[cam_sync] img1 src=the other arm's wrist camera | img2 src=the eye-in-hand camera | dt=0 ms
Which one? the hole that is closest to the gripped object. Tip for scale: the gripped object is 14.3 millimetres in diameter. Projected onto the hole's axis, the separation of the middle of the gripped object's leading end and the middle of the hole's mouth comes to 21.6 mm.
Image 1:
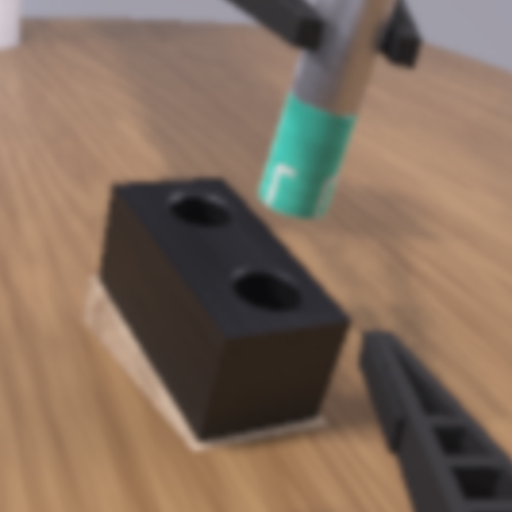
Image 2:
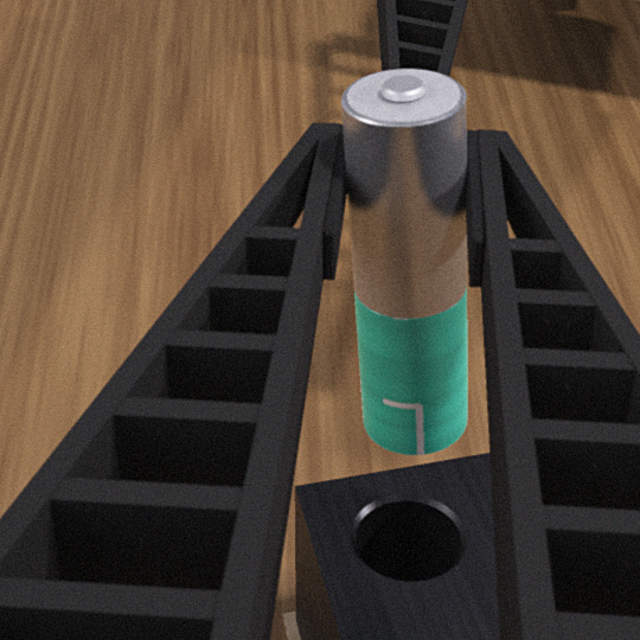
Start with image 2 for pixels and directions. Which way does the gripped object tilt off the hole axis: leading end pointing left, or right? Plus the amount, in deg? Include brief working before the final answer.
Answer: Leading end at x=415, y=419
50 mm back along its center line: x=403, y=93
If it were straight, that would be at x=434, y=83
The difference has a component of 30.0 px left
At about 8.71 px/mm, that's 30.0 / 8.71 = 3.4 mm
Its back end leans asin(3.4 / 50) = 4° that way, so its leading end points right
=> Right, 4°
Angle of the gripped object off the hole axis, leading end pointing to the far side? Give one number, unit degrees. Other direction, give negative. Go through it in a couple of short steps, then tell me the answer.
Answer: Leading end at x=415, y=419
50 mm back along its center line: x=403, y=93
If it were straight, that would be at x=434, y=83
The difference has a component of 10.7 px to the near side
At about 3.44 px/mm, that's 10.7 / 3.44 = 3.1 mm
Its back end leans asin(3.1 / 50) = 4° that way, so its leading end points to the far side
=> 4
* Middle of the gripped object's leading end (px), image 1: x=291, y=204
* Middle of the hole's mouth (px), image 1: x=268, y=289
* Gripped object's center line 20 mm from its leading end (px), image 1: x=319, y=115
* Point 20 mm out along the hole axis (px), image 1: x=289, y=210
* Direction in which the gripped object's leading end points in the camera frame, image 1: [-0.20, 0.79, 0.57]
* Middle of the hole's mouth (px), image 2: x=408, y=536
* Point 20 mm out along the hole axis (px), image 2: x=414, y=429
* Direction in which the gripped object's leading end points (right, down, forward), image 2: [0.05, 0.85, 0.52]
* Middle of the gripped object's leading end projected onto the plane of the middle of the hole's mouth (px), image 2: x=408, y=535
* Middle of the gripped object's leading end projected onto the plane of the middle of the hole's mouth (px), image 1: x=268, y=289
